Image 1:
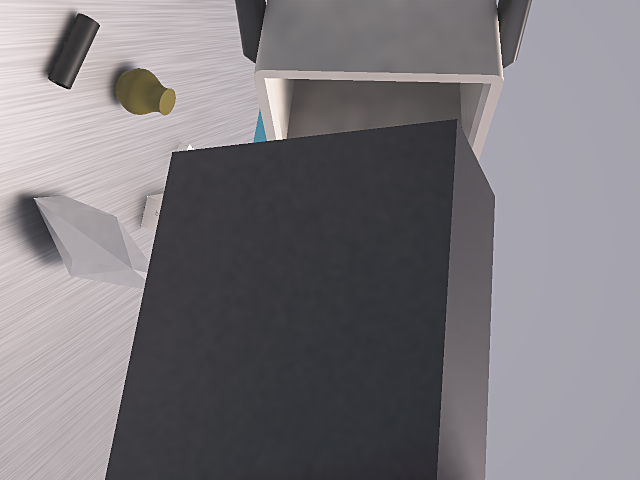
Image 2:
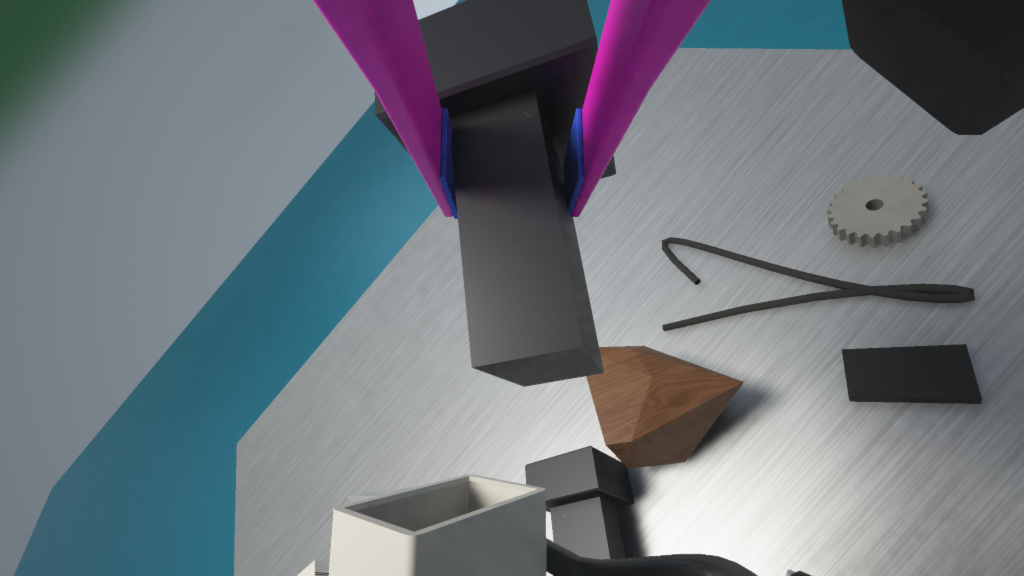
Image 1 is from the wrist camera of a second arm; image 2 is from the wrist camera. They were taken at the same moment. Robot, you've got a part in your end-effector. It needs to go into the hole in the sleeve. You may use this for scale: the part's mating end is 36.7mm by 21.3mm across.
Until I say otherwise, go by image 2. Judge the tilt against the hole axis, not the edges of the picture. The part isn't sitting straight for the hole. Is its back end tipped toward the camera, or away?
Away
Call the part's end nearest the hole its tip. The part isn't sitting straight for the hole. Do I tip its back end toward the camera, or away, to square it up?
Toward
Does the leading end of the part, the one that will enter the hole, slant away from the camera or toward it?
toward
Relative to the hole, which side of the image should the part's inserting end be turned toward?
Left
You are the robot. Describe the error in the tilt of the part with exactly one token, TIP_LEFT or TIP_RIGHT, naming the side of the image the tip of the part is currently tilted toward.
TIP_RIGHT
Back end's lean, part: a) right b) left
b
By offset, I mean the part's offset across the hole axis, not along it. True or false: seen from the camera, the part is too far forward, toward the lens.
True
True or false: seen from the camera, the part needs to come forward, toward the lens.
False
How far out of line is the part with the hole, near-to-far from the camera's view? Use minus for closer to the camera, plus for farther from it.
-13 mm
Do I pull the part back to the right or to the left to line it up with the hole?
left
